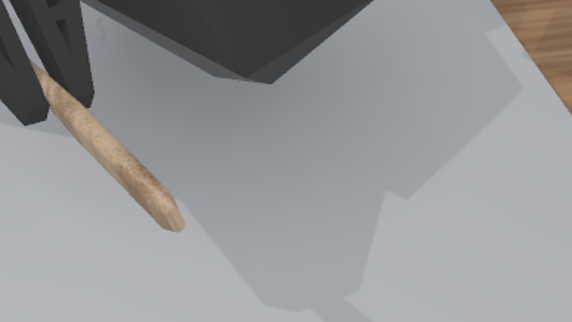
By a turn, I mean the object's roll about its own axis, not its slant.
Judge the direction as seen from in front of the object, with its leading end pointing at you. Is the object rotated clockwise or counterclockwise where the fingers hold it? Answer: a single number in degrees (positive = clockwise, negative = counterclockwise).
-20
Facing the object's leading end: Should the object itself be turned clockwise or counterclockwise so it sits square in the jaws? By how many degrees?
clockwise, 20 deg
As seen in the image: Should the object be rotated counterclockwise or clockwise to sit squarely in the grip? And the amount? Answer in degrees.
clockwise, 20 deg
